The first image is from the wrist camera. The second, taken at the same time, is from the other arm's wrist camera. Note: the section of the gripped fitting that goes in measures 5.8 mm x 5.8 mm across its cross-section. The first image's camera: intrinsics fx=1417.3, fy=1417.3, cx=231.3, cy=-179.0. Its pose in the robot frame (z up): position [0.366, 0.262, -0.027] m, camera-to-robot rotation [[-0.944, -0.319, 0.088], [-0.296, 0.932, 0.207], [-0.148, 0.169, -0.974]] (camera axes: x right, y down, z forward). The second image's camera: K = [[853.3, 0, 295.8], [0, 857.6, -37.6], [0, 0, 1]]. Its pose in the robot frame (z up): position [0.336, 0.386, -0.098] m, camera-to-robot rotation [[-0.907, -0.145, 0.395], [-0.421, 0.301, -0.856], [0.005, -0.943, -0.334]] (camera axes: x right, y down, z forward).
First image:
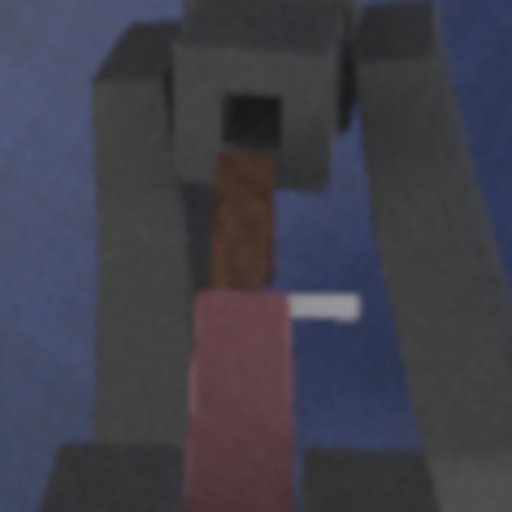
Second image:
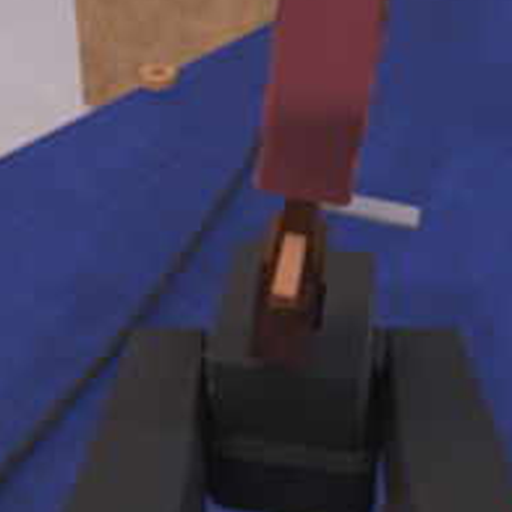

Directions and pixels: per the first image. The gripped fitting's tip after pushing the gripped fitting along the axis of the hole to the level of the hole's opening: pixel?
(246, 167)
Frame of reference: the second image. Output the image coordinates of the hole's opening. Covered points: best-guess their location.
(295, 303)
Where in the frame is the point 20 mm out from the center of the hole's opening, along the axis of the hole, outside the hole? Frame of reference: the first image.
(220, 240)
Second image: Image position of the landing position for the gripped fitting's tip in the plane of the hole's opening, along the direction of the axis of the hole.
(281, 349)
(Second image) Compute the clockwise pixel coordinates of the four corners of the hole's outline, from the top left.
(272, 276), (327, 283), (319, 331), (261, 323)
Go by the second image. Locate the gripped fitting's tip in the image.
(281, 338)
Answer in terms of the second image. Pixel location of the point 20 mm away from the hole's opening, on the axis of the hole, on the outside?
(290, 158)
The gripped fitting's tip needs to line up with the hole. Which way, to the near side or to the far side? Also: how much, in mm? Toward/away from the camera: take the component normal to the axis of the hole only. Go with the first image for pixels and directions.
Near side, 5.6 mm
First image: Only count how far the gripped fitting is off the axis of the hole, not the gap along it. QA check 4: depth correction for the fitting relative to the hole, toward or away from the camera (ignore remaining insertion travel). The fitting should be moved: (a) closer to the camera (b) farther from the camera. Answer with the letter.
a
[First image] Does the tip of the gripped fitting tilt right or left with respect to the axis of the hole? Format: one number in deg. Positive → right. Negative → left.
-8
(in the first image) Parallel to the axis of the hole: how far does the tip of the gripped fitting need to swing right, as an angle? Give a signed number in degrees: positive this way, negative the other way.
8
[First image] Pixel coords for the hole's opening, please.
(251, 120)
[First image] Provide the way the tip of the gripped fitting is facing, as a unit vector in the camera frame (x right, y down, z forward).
[0.02, -0.34, 0.94]
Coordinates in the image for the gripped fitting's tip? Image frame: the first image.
(244, 176)
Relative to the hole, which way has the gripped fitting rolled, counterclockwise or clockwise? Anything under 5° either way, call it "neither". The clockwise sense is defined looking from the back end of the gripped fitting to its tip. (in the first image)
neither
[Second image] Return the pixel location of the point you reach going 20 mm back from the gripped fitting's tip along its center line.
(304, 193)
